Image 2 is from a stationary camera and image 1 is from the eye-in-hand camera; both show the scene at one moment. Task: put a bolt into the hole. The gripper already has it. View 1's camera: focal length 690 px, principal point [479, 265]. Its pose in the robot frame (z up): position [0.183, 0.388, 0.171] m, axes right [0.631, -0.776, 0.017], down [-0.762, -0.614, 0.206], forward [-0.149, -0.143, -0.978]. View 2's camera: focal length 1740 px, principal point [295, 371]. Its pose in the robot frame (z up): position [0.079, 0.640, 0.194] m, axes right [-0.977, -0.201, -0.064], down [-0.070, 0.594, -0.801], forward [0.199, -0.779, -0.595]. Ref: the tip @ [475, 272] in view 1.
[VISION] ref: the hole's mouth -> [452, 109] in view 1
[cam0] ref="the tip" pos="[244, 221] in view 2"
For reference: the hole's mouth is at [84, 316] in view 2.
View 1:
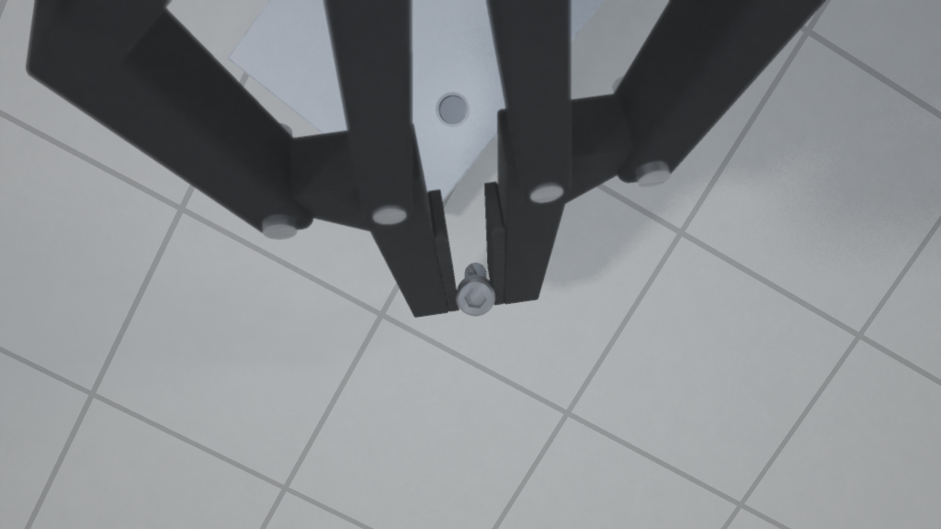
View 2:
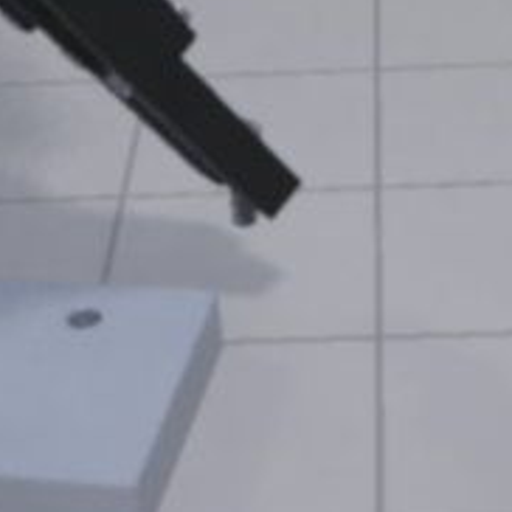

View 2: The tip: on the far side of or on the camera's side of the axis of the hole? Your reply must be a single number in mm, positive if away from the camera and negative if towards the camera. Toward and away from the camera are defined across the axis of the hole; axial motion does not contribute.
17.1
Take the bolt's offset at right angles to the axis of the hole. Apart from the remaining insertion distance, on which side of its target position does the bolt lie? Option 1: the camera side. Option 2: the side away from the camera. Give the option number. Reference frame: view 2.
2
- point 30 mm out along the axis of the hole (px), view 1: [449, 107]
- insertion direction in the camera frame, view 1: [-0.02, -0.21, 0.98]
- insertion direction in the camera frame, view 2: [0.06, 0.80, 0.60]
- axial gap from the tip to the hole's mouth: 5.7 mm
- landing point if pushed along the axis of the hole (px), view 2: [247, 246]
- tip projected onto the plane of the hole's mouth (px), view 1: [475, 267]
